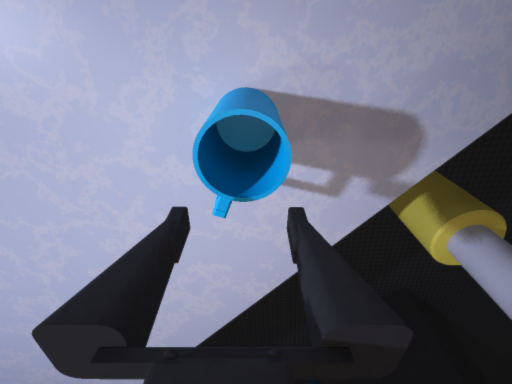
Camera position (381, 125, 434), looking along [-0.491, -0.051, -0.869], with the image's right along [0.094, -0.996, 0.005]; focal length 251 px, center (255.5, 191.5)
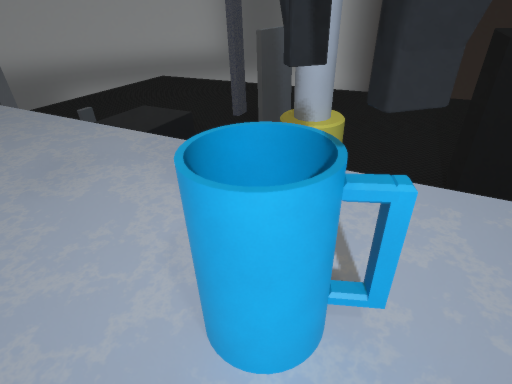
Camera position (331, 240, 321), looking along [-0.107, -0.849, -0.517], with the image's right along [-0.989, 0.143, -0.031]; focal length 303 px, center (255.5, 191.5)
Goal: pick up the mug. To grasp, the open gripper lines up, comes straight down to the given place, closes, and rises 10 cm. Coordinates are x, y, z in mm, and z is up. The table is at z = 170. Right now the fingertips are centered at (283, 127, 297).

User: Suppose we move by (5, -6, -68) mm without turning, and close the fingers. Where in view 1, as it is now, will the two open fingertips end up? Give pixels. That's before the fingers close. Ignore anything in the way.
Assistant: (212, 169) and (285, 170)

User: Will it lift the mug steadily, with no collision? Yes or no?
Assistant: Yes
